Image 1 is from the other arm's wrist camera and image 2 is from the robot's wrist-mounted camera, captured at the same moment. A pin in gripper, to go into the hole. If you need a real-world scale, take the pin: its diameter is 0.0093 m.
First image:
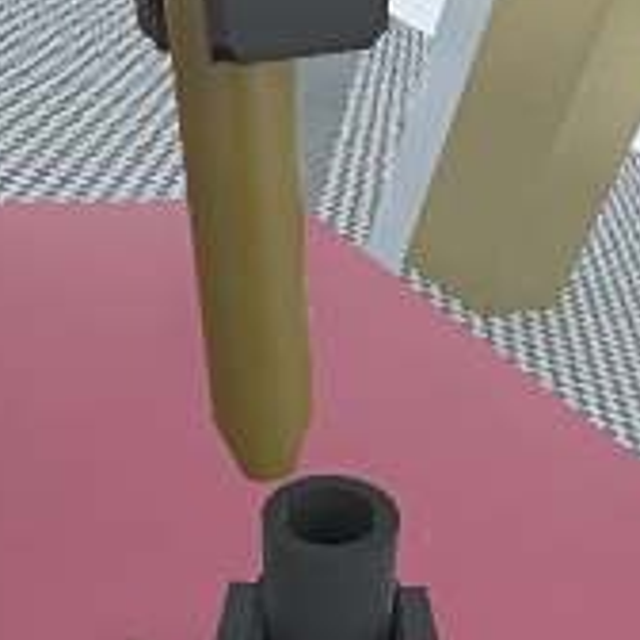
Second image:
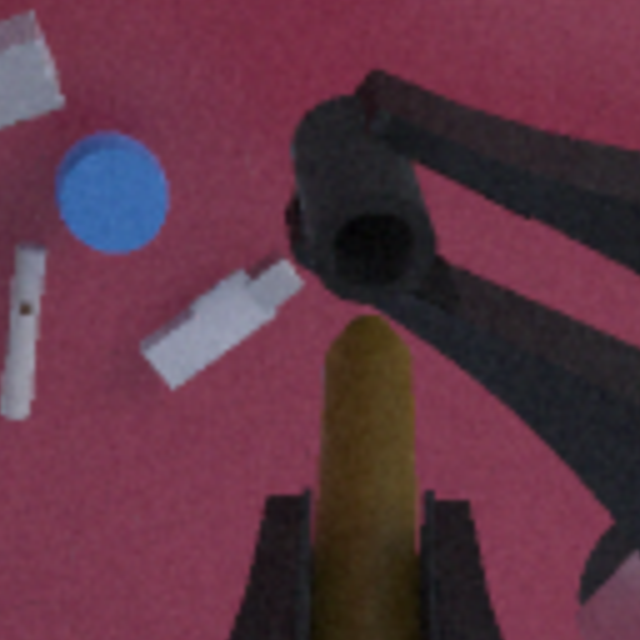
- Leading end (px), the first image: (268, 469)
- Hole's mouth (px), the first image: (330, 515)
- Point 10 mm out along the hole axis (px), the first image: (333, 429)
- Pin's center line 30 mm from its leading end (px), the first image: (239, 119)
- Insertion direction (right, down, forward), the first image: [-0.01, 0.75, 0.66]
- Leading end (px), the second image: (368, 333)
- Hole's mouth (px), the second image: (374, 250)
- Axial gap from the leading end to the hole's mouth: 6.7 mm
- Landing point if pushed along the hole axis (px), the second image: (360, 299)
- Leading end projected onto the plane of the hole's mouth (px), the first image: (268, 525)
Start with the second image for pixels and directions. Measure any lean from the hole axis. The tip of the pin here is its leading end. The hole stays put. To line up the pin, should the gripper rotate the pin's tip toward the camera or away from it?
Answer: Rotate the tip 2.1° toward the camera.
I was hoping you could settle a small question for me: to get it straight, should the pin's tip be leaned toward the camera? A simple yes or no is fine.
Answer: Yes
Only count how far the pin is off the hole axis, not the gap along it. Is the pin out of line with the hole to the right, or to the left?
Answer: left
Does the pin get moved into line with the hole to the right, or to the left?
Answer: right
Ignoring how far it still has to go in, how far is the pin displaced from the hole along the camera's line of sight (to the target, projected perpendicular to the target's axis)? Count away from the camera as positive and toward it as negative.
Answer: +5.7 mm
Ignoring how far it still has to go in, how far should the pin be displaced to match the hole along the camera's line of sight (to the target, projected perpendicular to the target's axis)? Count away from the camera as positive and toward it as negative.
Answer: -5.7 mm
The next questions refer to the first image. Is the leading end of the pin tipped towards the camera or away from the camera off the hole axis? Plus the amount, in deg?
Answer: Towards, 7.3°
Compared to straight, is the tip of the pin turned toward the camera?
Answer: Yes
